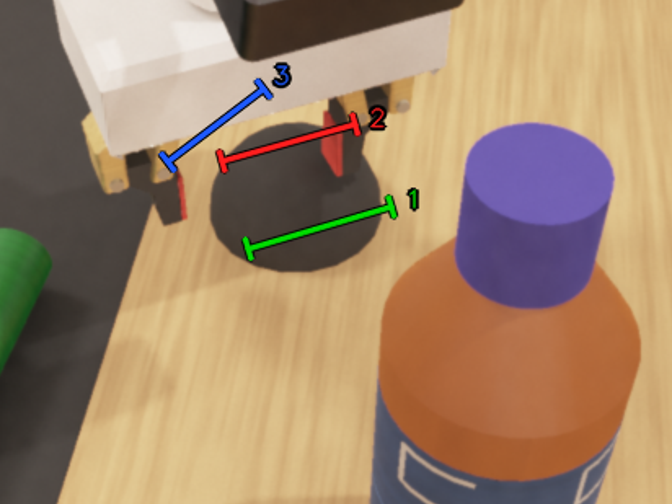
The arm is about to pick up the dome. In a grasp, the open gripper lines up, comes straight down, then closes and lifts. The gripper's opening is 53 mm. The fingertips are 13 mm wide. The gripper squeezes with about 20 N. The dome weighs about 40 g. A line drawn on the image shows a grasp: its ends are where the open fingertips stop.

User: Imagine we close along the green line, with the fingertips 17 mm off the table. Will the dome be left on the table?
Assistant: Yes
